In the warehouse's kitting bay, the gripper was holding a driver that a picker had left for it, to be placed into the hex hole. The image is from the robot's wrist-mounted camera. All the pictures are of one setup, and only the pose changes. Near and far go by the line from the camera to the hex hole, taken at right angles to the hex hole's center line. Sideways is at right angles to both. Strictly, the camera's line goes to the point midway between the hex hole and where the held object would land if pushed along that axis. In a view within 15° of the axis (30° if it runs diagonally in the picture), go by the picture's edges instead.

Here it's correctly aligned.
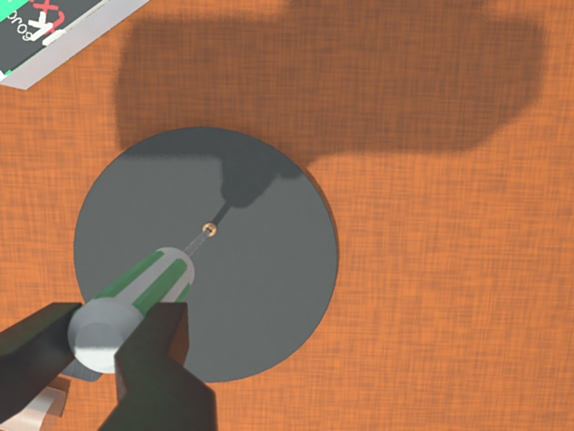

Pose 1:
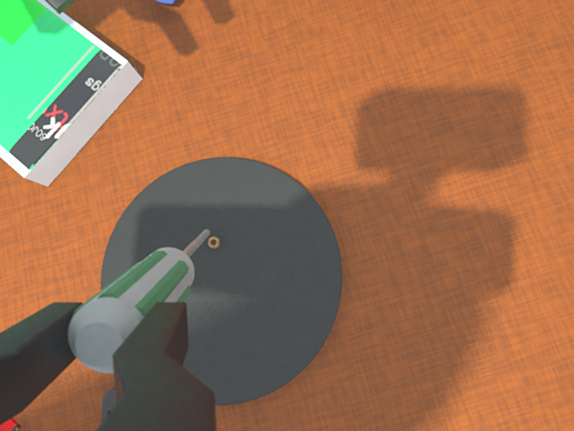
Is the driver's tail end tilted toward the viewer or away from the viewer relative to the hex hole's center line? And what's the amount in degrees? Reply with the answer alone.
13° toward

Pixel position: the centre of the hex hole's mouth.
(213, 242)

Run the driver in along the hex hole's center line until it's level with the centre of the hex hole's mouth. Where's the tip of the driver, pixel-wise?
(220, 239)

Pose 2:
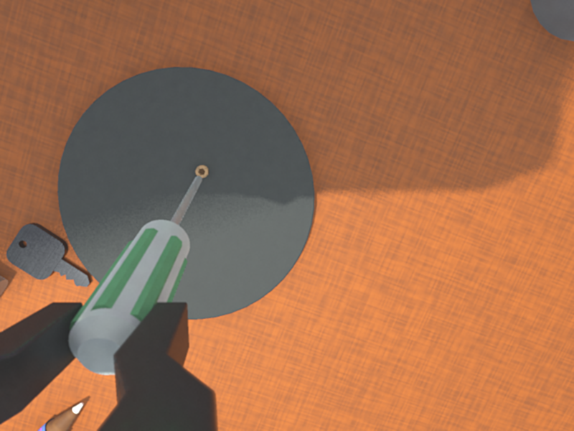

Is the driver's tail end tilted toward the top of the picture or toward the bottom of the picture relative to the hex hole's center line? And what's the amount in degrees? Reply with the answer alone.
14° down

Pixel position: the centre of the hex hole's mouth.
(201, 171)

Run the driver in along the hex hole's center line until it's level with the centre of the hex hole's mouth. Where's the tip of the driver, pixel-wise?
(206, 175)

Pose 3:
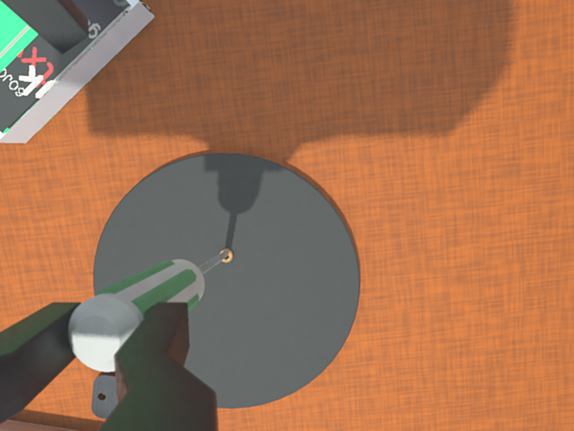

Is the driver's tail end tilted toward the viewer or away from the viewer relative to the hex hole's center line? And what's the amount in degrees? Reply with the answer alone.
3° toward

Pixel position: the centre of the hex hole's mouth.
(225, 256)

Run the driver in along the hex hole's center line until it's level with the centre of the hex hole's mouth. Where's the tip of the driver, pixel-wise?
(225, 253)
